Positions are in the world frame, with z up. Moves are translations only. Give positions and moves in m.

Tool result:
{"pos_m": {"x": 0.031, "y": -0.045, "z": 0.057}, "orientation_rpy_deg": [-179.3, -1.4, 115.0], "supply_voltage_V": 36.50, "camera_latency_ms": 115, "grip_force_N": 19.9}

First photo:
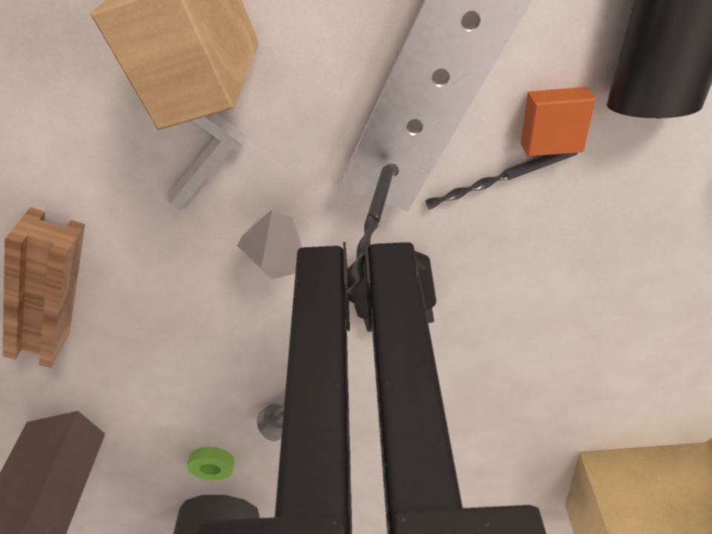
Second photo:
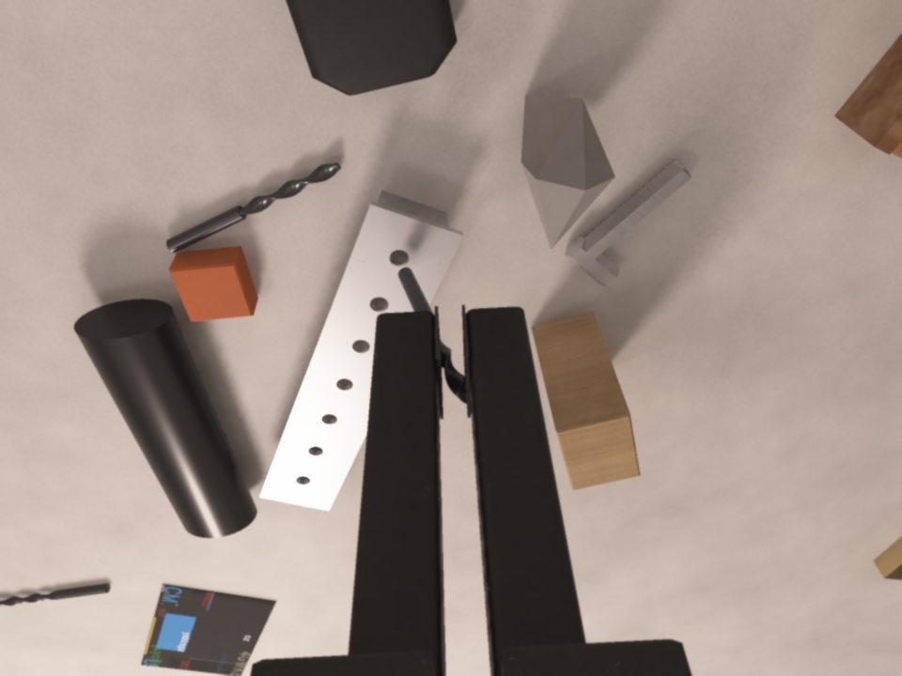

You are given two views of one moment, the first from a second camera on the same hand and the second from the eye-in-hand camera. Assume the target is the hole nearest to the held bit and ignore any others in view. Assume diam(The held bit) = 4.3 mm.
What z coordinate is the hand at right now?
0.057 m

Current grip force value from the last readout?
19.9 N
